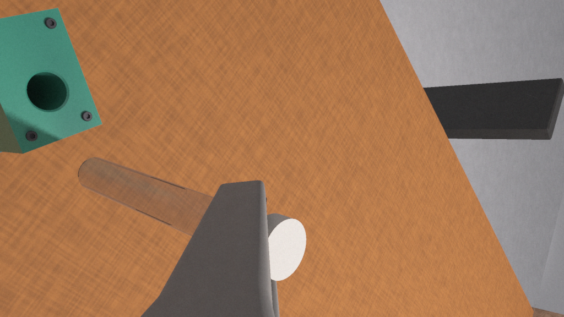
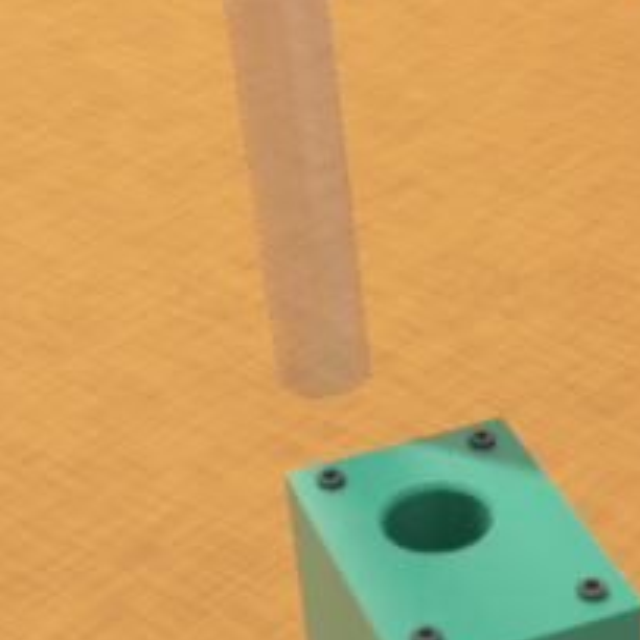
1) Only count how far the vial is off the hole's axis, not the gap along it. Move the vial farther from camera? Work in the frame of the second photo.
No
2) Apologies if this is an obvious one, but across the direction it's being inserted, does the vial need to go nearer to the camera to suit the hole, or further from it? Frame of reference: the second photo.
nearer
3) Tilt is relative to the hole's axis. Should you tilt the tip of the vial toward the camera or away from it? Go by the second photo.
away
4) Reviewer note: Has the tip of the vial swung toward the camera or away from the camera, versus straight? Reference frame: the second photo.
The tip has swung 7° toward the camera.
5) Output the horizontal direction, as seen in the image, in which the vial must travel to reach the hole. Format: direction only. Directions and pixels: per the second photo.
right
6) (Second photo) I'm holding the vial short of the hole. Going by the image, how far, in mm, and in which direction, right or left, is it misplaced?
14.8 mm, left
